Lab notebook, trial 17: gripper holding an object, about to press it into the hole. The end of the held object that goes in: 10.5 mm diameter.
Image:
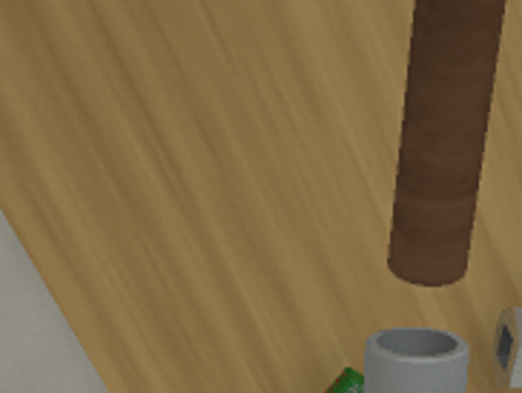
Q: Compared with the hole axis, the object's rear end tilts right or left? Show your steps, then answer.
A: Tip at (427, 265)
30 mm back along its center line: (453, 50)
If it were straight, that would be at (440, 31)
The difference has a component of 13.8 px right
At about 8.27 px/mm, that's 13.8 / 8.27 = 1.7 mm
Its rear end leans asin(1.7 / 30) = 3° that way, so its tip points left
Final answer: Right
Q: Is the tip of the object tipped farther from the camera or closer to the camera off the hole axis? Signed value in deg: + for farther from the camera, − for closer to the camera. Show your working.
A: If it were straight, the object would be seen about 74° from end-on
It's seen about 59° from end-on
Its rear end leans 74 - 59 = 15° closer to the camera, so its tip points farther from the camera
Final answer: 15
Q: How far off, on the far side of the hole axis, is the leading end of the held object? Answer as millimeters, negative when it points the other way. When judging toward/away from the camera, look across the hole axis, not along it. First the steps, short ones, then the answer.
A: Tip at (427, 265), hole at (417, 342)
Gap along the axis ≈ 10.0 mm
Pushed straight in, it lands at (422, 336)
Its miss has a component of 5.8 px farther from the camera
Scale that way ≈ 2.41 px/mm
Offset = 5.8 / 2.41 = 2.4 mm
Final answer: 2.4
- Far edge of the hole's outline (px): (418, 329)
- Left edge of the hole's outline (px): (376, 340)
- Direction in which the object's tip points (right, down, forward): [-0.02, 0.77, 0.64]
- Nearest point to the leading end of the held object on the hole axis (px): (421, 270)
